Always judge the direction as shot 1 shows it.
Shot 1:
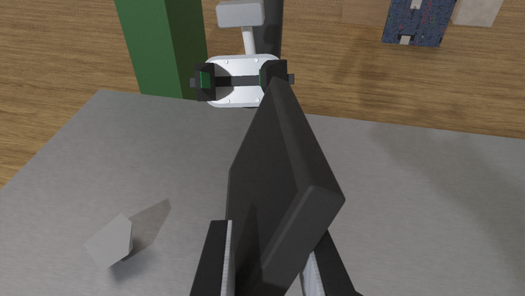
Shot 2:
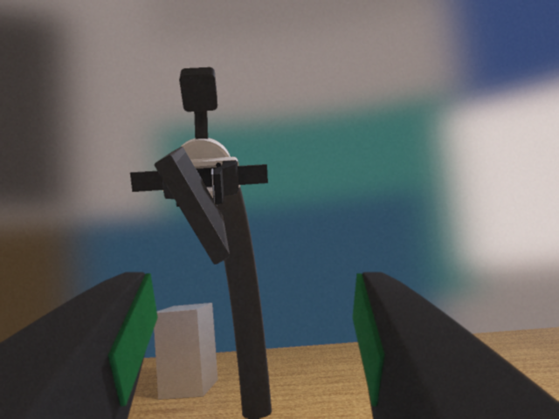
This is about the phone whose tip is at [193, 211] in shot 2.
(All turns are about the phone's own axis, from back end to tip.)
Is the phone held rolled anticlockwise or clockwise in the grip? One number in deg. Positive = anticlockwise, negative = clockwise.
-25

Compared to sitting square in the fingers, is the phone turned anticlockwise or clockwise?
clockwise
